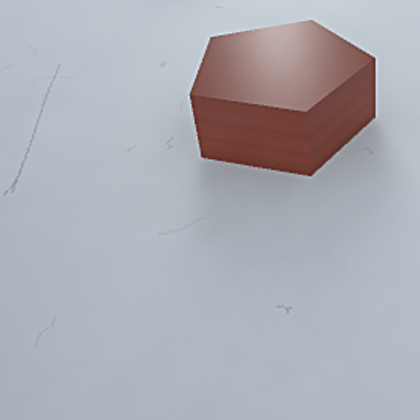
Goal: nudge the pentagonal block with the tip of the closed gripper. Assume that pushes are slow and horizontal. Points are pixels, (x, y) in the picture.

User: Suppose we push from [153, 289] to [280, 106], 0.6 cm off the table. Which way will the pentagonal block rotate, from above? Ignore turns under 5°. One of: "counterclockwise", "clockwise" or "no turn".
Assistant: no turn
